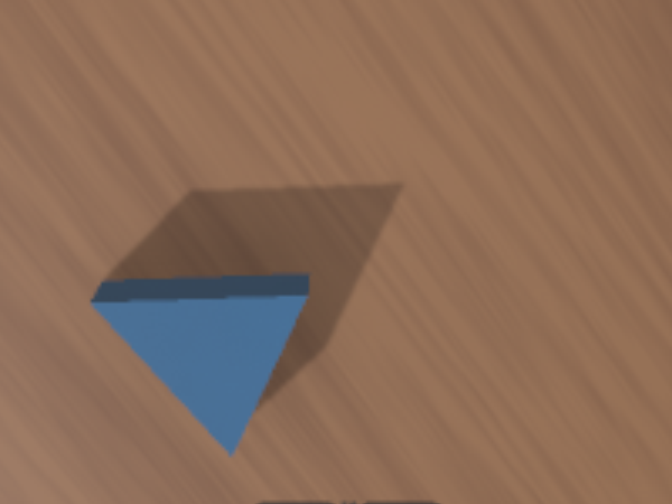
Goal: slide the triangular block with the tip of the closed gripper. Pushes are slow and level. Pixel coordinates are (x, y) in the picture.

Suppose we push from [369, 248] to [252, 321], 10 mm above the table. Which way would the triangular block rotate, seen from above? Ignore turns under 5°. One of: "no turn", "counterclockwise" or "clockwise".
no turn
